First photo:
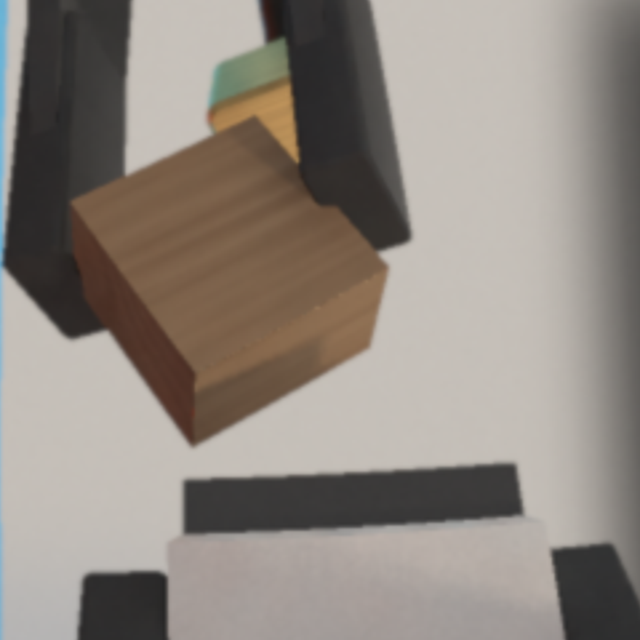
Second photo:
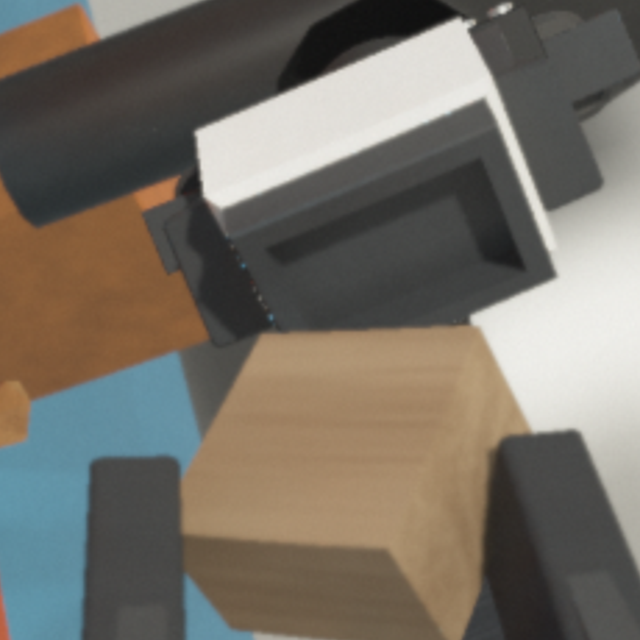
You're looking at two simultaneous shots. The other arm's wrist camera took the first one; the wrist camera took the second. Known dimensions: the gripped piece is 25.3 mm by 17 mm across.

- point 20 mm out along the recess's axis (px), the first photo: [326, 357]
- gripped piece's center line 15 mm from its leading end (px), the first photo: [215, 267]
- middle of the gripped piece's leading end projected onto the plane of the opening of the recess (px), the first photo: [301, 521]
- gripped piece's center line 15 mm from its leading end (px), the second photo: [346, 499]
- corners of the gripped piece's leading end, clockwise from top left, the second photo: [261, 333], [479, 324], [535, 436], [326, 437]
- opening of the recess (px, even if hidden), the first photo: [341, 520]
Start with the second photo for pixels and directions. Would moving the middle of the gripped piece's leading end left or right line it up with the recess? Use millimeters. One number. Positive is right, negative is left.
4.1
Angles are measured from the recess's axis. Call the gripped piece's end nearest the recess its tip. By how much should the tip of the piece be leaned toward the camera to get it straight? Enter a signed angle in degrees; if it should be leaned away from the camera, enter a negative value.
-5°
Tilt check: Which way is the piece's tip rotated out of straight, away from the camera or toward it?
The tip is rotated 5° toward the camera.
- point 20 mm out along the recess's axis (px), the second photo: [435, 371]
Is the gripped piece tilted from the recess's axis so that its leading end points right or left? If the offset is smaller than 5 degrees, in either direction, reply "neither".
right
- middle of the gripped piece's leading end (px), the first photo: [289, 360]
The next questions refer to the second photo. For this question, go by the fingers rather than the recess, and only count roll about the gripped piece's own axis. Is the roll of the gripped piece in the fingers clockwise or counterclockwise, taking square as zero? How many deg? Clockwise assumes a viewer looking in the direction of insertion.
29 degrees counterclockwise
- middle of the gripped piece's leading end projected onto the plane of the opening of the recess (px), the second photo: [366, 276]
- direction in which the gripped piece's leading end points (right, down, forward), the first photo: [0.55, 0.60, -0.58]
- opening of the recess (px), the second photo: [399, 261]
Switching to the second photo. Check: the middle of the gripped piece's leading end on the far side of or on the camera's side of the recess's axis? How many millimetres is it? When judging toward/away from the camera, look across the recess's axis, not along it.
0.7 mm to the far side
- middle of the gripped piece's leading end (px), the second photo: [397, 385]
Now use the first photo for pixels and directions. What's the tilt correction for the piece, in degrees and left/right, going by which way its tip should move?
31° left
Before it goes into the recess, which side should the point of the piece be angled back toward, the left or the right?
It should be angled back toward the left.
